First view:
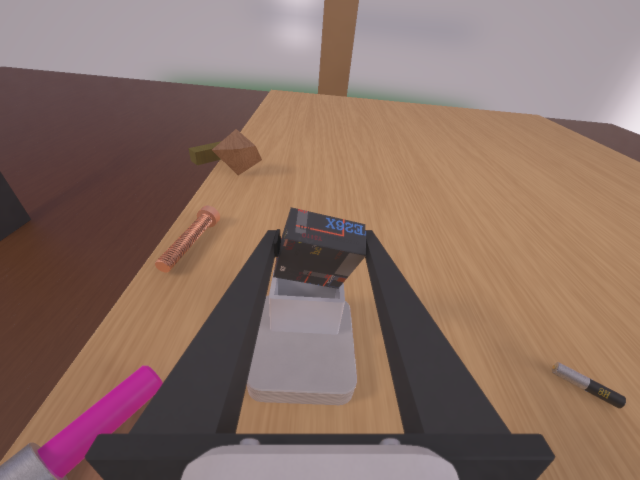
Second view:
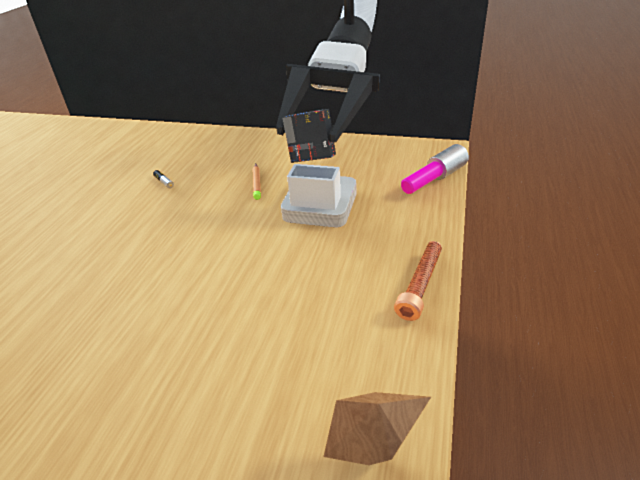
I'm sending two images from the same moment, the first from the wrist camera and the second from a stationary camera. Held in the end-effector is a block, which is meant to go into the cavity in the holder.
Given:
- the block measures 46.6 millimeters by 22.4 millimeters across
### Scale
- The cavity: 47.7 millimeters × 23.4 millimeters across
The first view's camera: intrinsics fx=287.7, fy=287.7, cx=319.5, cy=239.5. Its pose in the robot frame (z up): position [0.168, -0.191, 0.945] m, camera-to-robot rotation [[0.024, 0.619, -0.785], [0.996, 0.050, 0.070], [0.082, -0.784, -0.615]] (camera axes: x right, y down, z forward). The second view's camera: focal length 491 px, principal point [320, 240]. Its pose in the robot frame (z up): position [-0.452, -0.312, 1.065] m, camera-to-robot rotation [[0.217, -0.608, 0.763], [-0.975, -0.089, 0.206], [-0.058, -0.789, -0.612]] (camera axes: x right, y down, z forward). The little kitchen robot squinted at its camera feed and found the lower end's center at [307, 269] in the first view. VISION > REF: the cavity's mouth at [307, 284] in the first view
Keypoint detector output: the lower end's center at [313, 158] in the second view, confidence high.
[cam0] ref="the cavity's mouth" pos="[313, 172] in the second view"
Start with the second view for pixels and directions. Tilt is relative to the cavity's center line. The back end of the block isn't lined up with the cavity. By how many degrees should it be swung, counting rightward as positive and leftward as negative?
+5.6°
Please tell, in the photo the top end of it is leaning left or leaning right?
left
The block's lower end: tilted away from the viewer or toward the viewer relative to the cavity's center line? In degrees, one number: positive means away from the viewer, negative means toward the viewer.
-21.2
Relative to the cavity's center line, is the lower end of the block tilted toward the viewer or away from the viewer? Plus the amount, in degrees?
21.2° toward
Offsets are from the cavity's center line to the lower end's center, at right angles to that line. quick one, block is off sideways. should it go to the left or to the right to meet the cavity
to the left
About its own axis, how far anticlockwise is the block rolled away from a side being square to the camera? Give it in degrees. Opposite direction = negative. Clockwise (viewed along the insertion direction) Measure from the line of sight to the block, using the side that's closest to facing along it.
-18.6
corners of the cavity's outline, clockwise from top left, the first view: [277, 271], [338, 275], [340, 298], [274, 294]
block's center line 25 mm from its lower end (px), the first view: [316, 252]
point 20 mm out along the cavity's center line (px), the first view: [309, 265]
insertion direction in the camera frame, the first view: [-0.08, 0.78, 0.62]
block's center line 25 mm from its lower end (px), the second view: [309, 136]
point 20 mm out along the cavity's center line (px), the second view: [312, 156]
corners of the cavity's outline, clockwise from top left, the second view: [296, 165], [336, 168], [331, 178], [290, 175]
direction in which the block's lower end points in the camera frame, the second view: [0.17, 0.94, 0.28]
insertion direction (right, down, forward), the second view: [0.06, 0.79, 0.61]
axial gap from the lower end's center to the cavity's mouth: 16.7 mm
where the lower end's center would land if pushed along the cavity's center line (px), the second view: [314, 171]
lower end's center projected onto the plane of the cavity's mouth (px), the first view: [306, 285]
